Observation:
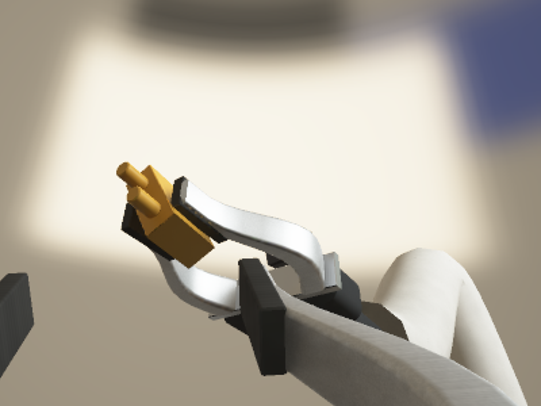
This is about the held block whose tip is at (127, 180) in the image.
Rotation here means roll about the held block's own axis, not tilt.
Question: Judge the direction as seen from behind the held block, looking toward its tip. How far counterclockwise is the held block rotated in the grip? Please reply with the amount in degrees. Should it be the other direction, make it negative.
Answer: -29.6
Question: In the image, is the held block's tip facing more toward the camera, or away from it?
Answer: toward
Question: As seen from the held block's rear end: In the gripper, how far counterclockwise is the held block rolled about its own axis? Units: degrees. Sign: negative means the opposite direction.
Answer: -29.6
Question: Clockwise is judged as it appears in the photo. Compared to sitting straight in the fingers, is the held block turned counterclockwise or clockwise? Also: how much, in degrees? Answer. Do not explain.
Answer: 29.6 deg counterclockwise
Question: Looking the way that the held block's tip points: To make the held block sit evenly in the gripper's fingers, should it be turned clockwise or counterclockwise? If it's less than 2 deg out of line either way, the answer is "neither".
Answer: counterclockwise
